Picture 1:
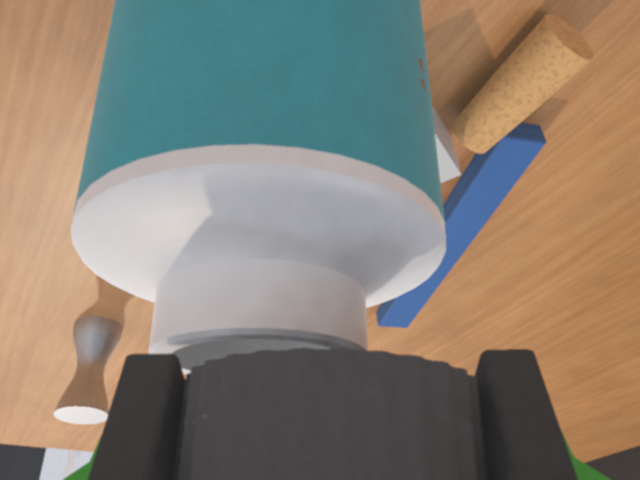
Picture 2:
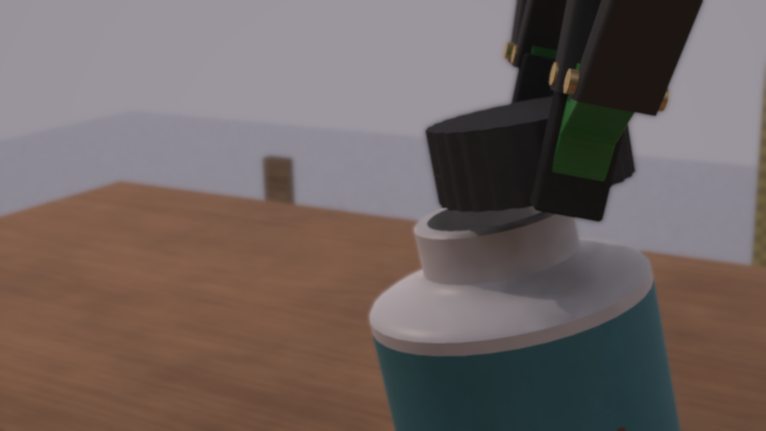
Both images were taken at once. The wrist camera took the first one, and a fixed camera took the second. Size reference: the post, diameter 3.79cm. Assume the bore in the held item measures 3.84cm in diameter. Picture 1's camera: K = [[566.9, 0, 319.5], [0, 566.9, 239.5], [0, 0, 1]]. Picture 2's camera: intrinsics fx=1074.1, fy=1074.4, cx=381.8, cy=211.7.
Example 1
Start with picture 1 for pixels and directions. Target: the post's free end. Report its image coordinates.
(260, 361)
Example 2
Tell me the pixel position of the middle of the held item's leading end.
(331, 386)
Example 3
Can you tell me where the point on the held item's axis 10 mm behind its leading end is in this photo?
(330, 455)
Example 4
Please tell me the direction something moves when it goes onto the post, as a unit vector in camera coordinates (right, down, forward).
[-0.01, -0.91, 0.42]
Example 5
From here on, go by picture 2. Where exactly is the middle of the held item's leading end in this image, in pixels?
(535, 186)
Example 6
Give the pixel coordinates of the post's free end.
(491, 210)
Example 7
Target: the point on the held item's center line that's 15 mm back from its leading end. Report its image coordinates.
(524, 120)
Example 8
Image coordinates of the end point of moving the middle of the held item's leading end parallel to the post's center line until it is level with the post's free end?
(540, 212)
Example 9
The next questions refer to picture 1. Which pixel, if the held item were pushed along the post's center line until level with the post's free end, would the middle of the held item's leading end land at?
(330, 347)
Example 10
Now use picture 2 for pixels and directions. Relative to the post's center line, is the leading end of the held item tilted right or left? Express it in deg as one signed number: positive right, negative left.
-1
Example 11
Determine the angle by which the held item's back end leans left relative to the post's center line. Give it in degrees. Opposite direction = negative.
-1
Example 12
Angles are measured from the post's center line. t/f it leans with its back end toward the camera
false
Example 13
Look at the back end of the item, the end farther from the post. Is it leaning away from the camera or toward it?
Away
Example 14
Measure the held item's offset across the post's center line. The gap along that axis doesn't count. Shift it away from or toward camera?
Away
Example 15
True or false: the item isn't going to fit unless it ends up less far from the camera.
False
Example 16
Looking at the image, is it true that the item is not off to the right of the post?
No
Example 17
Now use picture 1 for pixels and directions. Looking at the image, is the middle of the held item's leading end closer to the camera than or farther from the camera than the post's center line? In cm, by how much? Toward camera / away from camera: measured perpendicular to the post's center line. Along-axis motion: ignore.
closer, 1.07 cm
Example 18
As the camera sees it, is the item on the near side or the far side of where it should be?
the near side
